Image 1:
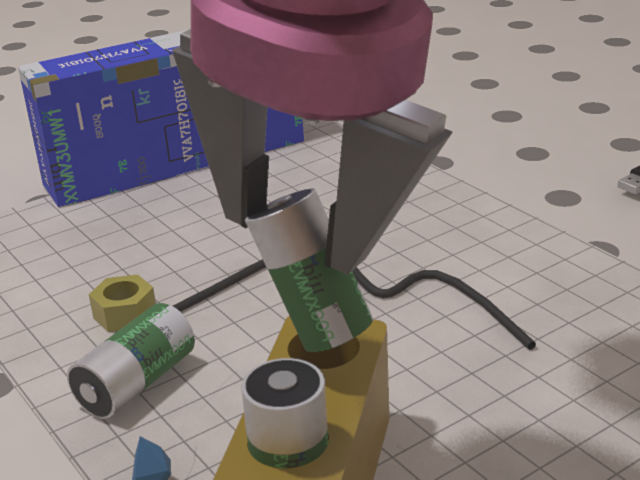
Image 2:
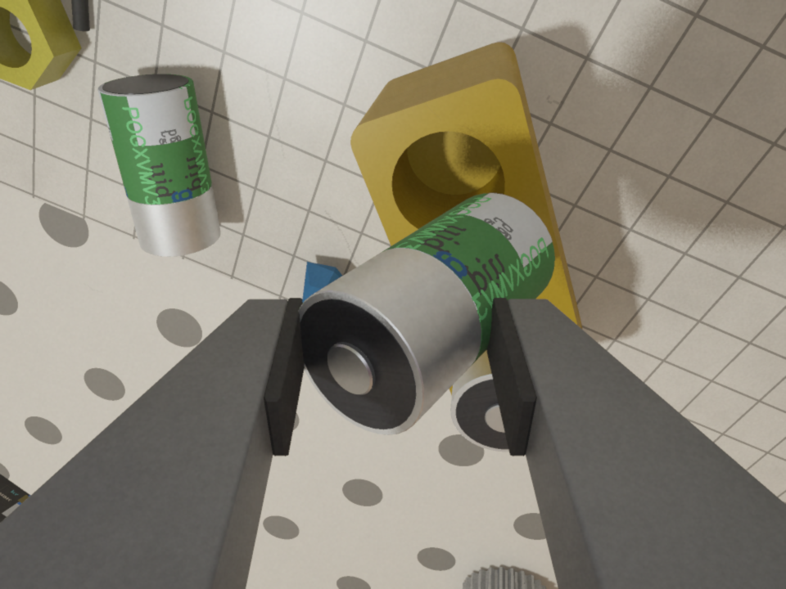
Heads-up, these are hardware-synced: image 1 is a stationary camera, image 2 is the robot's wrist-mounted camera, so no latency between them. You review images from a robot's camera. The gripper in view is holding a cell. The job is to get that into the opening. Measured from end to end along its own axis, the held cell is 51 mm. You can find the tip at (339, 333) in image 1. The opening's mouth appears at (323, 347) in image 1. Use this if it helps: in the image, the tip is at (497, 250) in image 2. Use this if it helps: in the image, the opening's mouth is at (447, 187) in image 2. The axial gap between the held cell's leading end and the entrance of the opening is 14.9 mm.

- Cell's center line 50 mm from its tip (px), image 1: (279, 203)
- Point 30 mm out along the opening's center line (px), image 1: (319, 277)
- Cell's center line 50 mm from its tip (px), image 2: (353, 366)
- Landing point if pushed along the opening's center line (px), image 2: (498, 220)
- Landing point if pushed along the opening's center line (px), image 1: (341, 368)
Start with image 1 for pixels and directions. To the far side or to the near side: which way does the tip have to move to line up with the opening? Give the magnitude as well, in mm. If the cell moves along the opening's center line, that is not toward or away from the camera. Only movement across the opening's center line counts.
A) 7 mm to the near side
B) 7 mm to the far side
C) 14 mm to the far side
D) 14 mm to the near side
C
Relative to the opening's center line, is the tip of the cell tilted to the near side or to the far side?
Near side
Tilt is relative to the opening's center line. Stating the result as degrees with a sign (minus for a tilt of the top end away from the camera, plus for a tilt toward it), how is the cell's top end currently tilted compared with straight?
-17.5°
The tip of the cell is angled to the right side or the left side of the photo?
It is angled to the right side.
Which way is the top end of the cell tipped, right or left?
It's tipped left.
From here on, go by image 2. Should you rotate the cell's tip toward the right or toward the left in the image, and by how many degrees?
Toward the left, 26.6°
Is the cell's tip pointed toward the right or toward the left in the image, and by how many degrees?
Toward the right, 26.6°
